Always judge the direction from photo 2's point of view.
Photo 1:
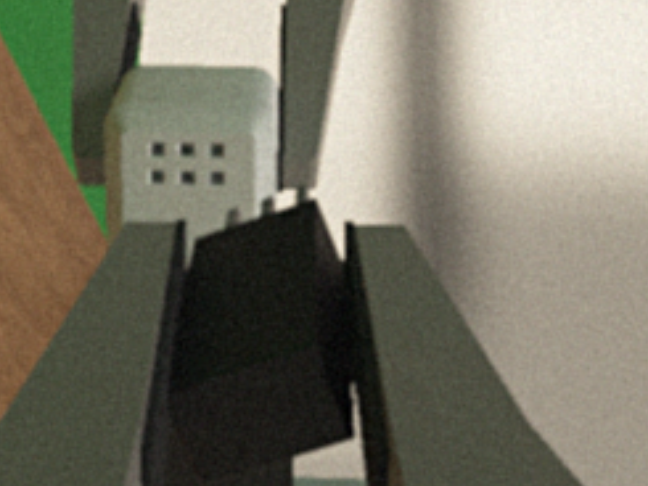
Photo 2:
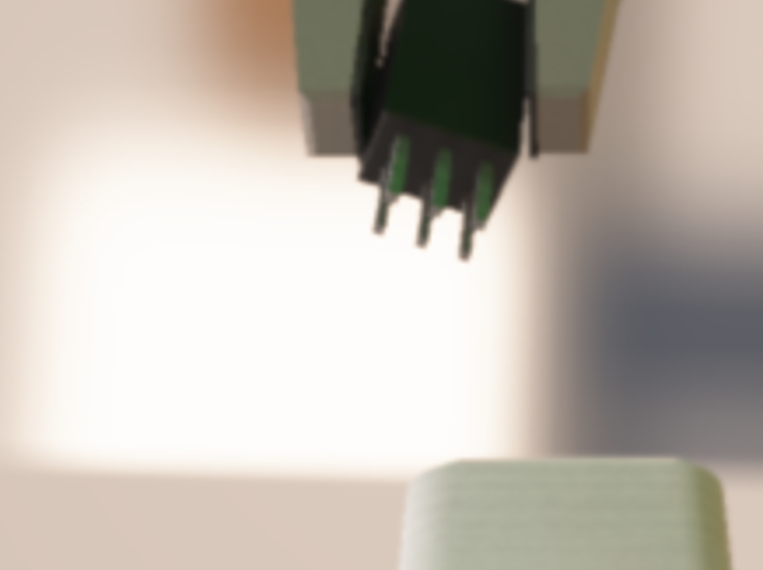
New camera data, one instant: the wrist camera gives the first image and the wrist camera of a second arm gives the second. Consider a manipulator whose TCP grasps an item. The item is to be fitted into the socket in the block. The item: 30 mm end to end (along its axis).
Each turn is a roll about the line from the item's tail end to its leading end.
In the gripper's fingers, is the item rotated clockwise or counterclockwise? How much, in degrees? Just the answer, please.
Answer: Clockwise, 22°

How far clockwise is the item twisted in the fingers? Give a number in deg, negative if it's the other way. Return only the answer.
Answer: 22

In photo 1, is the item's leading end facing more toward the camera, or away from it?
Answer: Away
